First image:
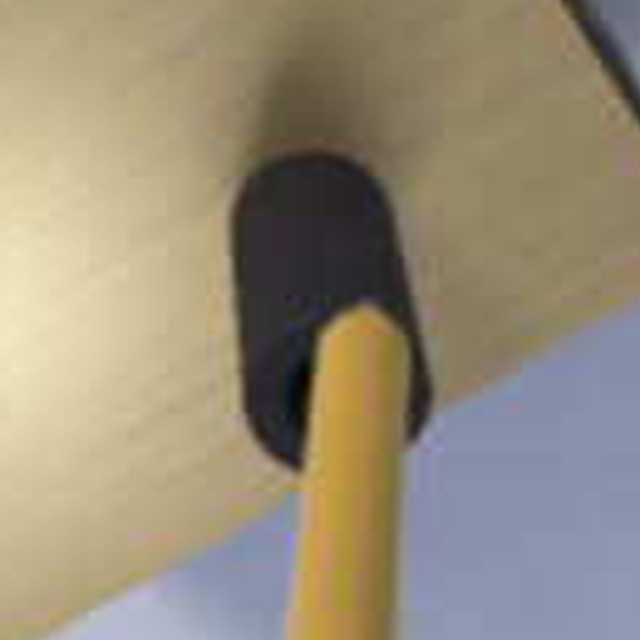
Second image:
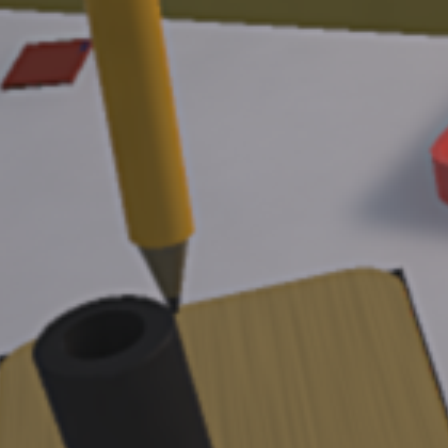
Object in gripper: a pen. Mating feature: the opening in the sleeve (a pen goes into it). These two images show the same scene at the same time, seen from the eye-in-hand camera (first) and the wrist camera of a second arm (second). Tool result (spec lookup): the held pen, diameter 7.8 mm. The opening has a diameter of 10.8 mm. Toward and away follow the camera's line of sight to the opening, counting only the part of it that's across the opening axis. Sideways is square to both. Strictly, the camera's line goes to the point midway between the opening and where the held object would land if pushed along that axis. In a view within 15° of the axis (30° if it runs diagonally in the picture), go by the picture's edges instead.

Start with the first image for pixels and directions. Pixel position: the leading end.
[367, 301]

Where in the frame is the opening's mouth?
[337, 398]

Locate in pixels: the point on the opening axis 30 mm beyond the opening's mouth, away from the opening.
[362, 565]

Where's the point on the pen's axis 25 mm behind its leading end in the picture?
[358, 426]

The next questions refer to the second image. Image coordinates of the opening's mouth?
[103, 334]

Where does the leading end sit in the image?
[175, 313]

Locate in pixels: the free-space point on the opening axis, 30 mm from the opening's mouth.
[36, 127]

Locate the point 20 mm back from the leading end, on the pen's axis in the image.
[149, 162]

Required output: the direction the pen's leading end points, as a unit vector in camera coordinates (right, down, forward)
[0.03, 0.87, 0.50]

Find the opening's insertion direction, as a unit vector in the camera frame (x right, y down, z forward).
[0.10, 0.81, 0.57]

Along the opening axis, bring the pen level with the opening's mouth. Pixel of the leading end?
[187, 356]

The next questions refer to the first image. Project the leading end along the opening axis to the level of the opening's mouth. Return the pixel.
[361, 270]

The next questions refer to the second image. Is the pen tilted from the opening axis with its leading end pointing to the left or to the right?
left

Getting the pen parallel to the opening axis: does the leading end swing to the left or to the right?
right

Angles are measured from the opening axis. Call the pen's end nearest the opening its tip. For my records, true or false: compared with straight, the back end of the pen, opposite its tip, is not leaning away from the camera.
False

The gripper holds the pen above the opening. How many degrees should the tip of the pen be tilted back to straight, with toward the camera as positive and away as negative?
-4°

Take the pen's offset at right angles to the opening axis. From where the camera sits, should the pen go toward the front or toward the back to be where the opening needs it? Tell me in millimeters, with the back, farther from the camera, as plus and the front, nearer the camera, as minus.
+10.3 mm

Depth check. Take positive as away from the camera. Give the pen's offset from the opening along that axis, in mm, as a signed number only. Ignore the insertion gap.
-10.3

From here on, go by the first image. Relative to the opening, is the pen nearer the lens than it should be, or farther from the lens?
Nearer

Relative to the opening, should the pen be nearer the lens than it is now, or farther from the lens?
Farther
